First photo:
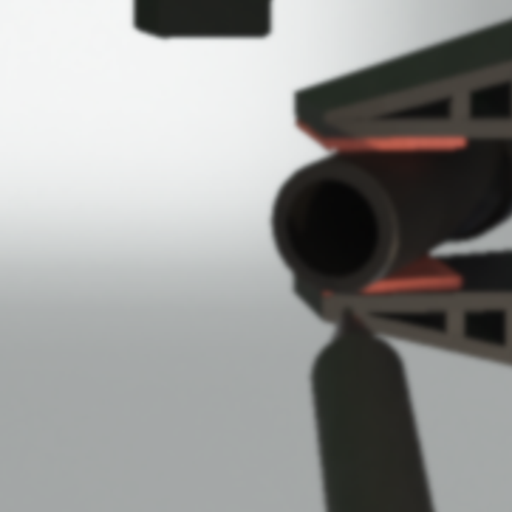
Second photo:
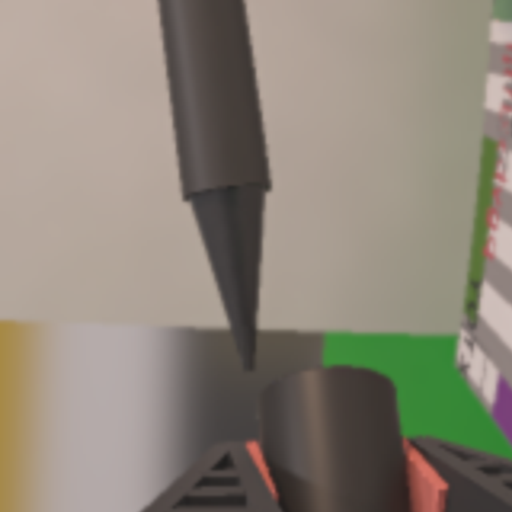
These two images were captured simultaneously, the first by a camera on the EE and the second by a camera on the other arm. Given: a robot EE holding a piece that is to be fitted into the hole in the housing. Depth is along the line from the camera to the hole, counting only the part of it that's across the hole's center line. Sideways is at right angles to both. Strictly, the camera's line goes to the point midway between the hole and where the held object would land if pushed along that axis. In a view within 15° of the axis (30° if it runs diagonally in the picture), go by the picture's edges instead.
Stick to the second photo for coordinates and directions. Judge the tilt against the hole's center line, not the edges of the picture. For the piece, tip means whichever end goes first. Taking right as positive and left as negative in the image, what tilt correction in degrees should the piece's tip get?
-2°
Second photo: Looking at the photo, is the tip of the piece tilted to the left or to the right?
To the right.
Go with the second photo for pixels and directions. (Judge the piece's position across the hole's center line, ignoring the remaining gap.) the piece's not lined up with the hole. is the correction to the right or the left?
to the right
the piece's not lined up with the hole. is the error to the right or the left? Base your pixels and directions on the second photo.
to the left
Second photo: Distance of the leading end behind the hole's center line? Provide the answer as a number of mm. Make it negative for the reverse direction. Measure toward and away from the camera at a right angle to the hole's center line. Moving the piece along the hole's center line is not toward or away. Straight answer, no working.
-4.1
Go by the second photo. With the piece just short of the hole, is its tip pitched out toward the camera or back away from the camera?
Back away from the camera
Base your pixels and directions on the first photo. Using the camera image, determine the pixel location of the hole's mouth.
(332, 228)
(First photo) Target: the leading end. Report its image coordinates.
(347, 310)
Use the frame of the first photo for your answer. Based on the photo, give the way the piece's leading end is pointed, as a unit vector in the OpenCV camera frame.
[-0.13, -0.39, 0.91]
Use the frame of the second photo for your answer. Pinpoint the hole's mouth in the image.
(326, 394)
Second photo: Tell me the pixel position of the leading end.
(249, 371)
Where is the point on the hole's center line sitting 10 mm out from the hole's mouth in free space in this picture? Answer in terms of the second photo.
(318, 317)
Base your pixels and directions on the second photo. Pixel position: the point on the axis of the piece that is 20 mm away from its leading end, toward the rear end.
(227, 193)
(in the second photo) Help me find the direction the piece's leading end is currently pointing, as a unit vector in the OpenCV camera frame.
[0.12, 0.99, -0.07]
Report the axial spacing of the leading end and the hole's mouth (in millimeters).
1.8 mm
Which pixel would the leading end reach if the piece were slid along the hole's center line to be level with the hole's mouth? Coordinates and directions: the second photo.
(250, 386)
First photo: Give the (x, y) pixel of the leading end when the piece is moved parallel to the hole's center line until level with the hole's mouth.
(353, 307)
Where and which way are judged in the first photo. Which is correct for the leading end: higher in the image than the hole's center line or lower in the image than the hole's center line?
lower
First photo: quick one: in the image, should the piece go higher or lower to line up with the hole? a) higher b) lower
a
